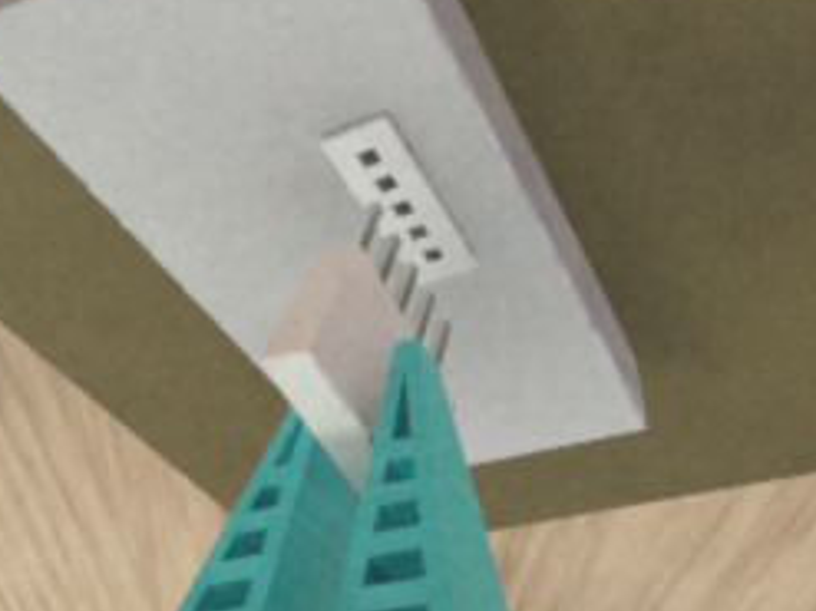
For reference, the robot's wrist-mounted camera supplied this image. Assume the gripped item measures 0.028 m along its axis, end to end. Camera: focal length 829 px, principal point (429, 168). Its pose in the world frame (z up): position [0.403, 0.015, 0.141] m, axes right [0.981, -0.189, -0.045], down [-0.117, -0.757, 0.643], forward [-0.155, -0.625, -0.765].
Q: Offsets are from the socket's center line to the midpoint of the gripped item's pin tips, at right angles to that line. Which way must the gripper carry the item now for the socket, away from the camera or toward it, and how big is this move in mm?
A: Away from the camera, 1 mm.
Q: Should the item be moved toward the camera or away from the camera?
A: away from the camera
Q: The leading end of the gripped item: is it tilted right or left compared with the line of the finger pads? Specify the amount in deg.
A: Right, 7°
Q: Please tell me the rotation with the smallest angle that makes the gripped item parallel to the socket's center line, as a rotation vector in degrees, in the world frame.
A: [6, 9, 0]
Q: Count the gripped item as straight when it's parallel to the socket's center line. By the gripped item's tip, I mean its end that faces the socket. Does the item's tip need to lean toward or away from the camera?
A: It needs to lean toward the camera.
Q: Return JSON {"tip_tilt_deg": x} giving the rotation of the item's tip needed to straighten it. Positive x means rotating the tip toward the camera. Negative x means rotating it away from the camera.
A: {"tip_tilt_deg": 4}
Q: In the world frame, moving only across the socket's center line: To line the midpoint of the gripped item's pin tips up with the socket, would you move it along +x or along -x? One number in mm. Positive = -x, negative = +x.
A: 2
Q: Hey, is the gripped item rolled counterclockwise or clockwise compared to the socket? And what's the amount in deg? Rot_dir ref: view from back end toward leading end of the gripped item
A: Counterclockwise, 1°
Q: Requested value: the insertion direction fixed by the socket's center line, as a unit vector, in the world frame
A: [0.00, 0.00, -1.00]
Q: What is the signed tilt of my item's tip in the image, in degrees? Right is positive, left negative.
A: 11°
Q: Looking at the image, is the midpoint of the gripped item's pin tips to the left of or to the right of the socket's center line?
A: Right
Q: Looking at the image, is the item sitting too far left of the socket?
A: No
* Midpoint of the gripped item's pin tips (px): (411, 267)
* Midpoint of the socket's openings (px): (402, 210)
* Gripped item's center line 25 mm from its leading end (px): (355, 423)
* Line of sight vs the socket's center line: 43°
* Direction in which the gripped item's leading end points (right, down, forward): [0.22, -0.56, 0.80]
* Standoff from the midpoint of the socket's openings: 12 mm
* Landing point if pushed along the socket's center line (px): (416, 205)
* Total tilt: 11°
